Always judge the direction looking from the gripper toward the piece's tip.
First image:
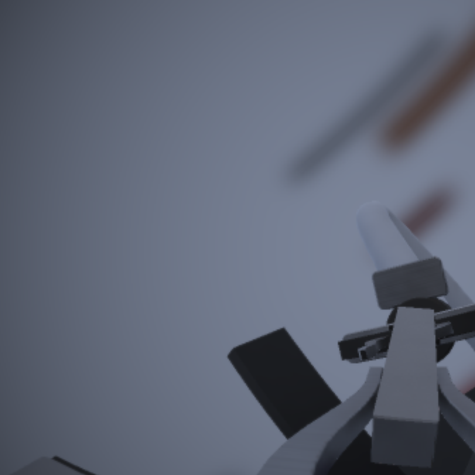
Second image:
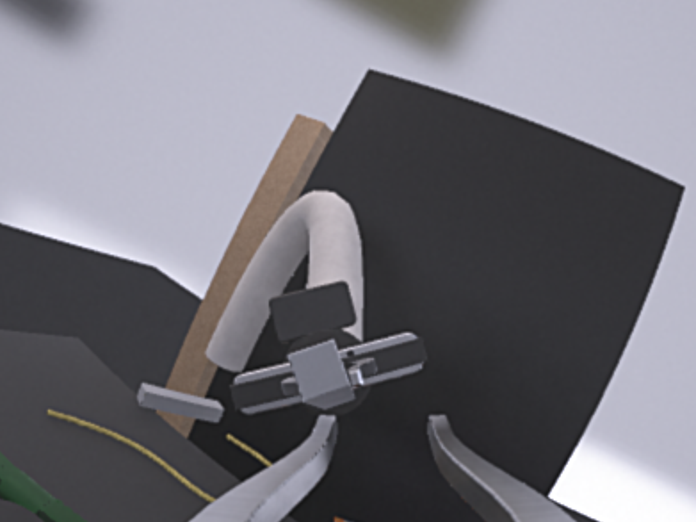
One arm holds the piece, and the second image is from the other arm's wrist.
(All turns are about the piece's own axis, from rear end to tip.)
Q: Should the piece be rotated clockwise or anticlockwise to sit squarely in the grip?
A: anticlockwise

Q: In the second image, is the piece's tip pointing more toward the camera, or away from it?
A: toward
